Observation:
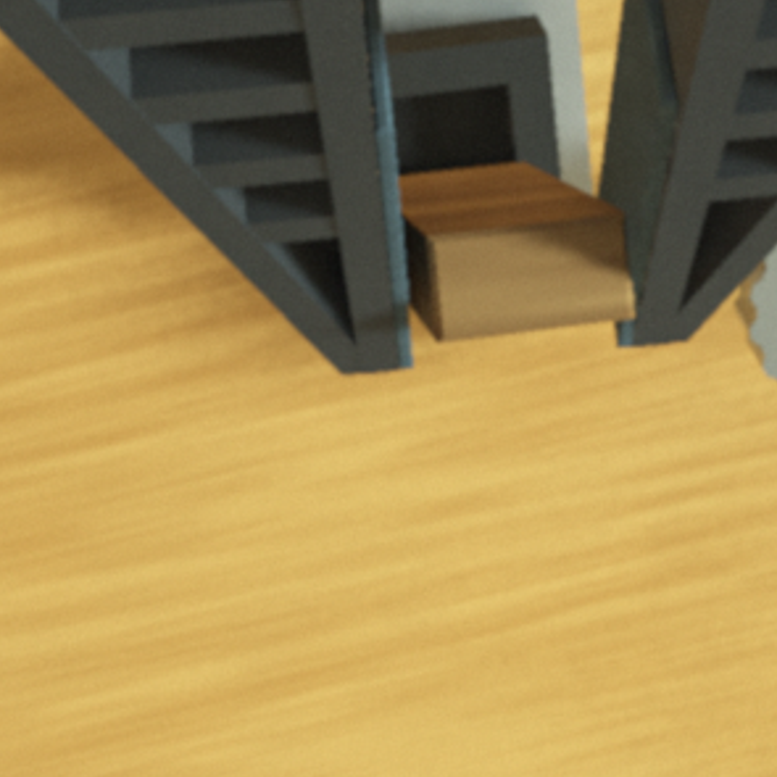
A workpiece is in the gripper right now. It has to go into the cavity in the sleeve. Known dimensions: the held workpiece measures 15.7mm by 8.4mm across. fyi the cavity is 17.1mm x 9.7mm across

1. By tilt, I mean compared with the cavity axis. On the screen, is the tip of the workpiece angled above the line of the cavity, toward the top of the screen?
No
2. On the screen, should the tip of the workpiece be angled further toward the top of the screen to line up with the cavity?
Yes
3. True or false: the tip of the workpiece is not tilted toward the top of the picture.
True
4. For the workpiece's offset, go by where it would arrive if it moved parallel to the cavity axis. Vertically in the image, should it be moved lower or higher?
Higher
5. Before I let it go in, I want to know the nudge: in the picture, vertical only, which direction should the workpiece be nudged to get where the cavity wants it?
Up
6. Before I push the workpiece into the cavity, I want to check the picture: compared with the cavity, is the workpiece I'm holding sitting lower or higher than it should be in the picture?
lower
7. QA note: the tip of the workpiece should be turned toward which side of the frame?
Right
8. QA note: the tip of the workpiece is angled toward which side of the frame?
Left
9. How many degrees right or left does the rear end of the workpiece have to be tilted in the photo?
5° left.
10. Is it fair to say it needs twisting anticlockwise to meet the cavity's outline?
Yes
